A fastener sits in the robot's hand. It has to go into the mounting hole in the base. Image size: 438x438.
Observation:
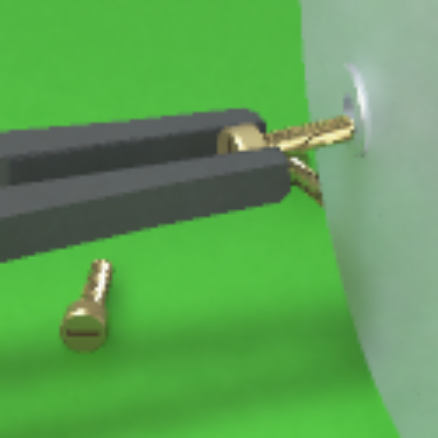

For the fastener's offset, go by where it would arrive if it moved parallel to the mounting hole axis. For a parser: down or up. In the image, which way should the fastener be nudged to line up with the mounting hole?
up
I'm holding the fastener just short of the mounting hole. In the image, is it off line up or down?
down
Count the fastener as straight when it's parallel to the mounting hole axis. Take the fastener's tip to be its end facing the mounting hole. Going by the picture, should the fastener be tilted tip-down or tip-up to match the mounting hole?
tip-down
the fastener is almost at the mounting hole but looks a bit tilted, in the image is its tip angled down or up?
its tip is angled up.
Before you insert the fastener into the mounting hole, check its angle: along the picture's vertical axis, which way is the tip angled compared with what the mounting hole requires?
Up
